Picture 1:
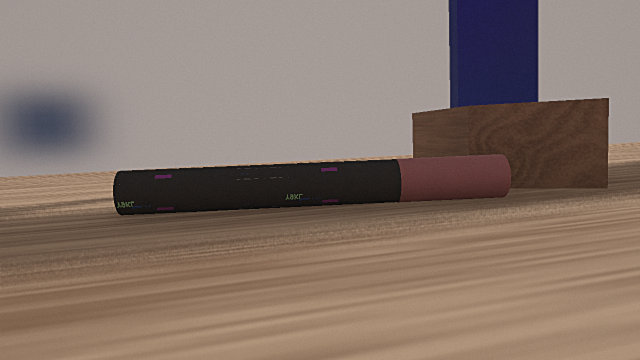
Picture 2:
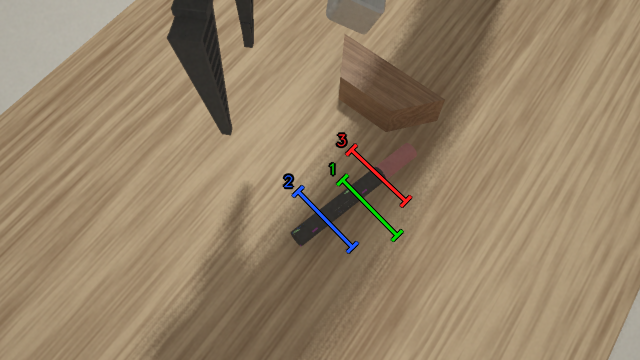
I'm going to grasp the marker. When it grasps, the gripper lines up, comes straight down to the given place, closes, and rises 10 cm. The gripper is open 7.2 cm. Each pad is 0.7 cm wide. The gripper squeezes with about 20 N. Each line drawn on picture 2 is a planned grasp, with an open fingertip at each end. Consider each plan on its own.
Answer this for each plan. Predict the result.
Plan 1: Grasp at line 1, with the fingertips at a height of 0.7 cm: It's held firmly, and lifts cleanly.
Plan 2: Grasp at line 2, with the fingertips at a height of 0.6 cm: It's held firmly, and lifts cleanly.
